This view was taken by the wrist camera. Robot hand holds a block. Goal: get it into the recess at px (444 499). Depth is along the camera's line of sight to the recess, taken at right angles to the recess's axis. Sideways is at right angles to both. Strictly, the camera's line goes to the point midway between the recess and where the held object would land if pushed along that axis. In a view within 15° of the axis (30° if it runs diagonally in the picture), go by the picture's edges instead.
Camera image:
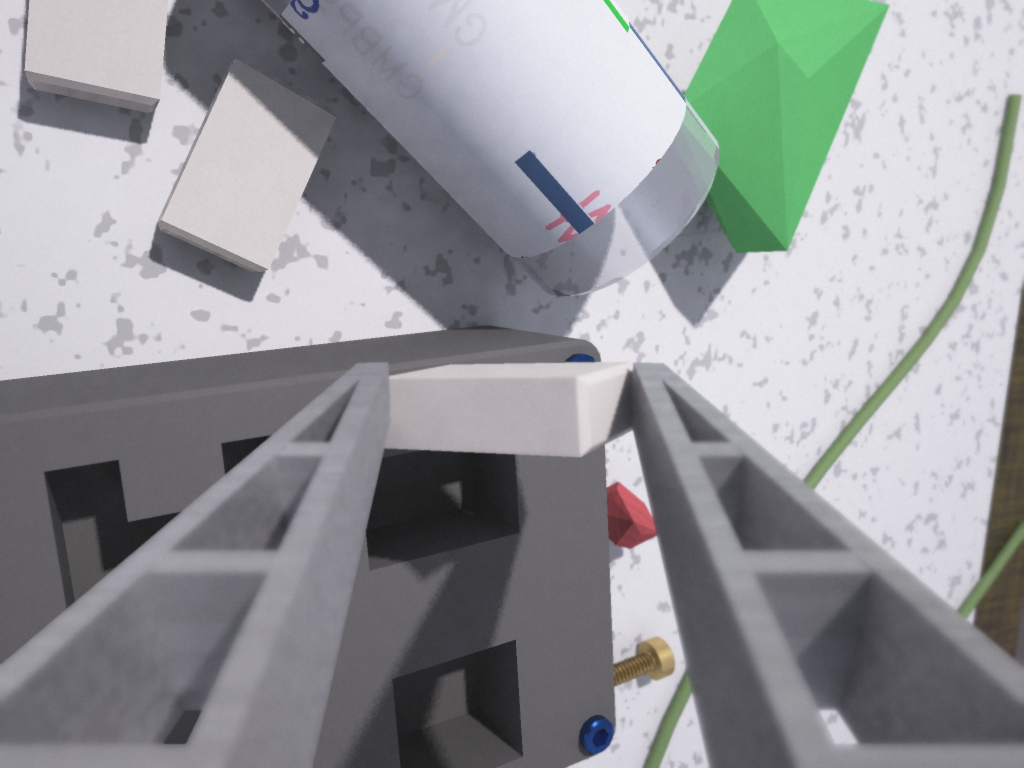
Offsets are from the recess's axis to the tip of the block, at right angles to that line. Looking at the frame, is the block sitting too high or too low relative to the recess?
Too high

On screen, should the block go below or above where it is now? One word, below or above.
below

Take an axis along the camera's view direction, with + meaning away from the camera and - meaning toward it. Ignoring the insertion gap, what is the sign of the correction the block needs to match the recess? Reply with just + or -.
+

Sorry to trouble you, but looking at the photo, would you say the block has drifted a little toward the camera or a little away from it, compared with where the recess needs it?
toward

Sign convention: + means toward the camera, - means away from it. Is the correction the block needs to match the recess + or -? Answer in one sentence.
The correction is -.

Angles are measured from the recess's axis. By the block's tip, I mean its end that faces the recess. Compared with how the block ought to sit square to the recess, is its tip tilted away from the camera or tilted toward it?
Toward it

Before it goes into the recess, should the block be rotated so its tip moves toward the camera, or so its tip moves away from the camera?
It should be rotated so its tip moves away from the camera.

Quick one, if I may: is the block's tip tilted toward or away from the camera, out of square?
Toward

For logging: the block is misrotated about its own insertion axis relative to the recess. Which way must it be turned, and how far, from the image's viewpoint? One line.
counterclockwise 3.0 degrees

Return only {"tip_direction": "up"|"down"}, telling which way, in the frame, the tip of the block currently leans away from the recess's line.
{"tip_direction": "down"}

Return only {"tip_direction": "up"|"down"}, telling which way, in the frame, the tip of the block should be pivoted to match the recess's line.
{"tip_direction": "up"}

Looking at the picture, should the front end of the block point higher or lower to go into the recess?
higher
